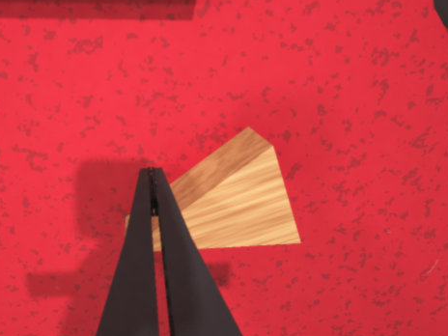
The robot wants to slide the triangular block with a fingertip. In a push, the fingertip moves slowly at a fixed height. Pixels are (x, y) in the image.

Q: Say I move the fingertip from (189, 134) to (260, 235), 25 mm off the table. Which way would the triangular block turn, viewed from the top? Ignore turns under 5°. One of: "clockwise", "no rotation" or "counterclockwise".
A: clockwise
